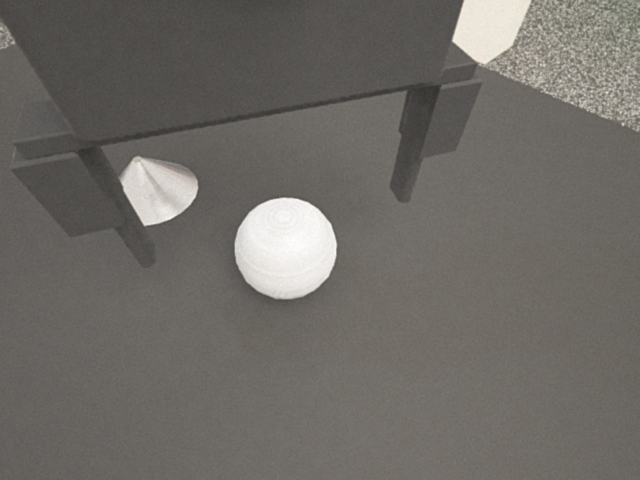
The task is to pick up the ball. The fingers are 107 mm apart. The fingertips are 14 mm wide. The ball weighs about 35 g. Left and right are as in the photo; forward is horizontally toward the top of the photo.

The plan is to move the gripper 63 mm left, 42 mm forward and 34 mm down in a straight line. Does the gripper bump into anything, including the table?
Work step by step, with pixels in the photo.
Path of the gripper's tip: (282, 223) to (182, 202)
Height above the table: 42 mm to 8 mm
Nothing is in the way.
Answer: No.
